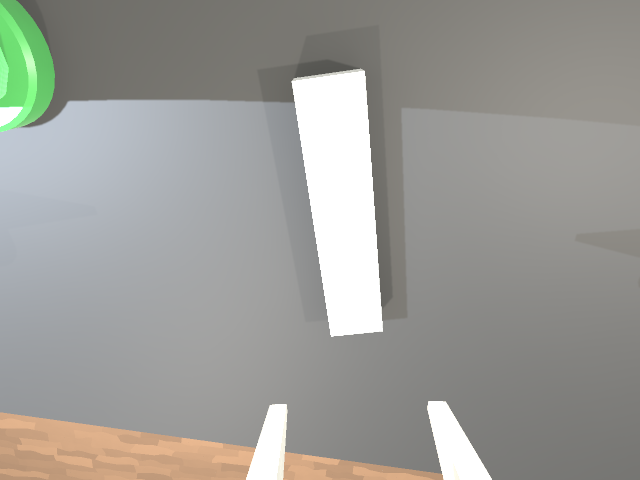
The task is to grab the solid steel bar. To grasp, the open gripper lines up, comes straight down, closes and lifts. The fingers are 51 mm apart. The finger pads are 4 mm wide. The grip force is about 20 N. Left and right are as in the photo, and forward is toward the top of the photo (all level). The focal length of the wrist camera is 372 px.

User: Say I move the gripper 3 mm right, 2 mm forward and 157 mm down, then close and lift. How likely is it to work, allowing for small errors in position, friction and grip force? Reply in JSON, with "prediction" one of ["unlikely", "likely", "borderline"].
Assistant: {"prediction": "borderline"}
